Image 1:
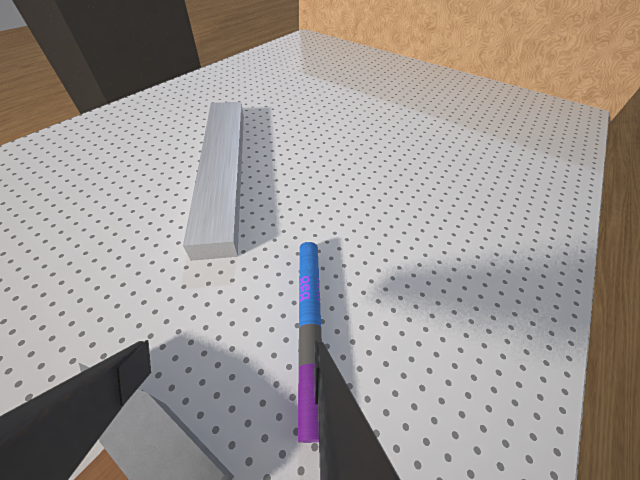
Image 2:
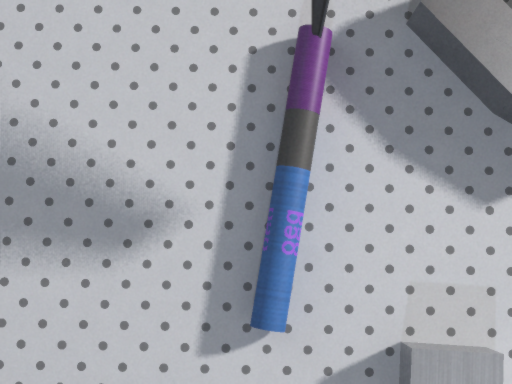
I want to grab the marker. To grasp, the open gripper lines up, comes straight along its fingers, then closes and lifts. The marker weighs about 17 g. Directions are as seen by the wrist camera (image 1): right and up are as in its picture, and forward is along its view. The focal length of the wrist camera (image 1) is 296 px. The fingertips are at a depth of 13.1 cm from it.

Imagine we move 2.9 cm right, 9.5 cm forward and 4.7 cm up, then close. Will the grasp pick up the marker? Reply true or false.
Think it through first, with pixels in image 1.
Open fingertips: (260, 245) and (354, 246)
Their height above the table: 3.4 cm
Way in: clear.
Between the pads: nothing. They close 1.5 cm to the side of it.
Answer: false
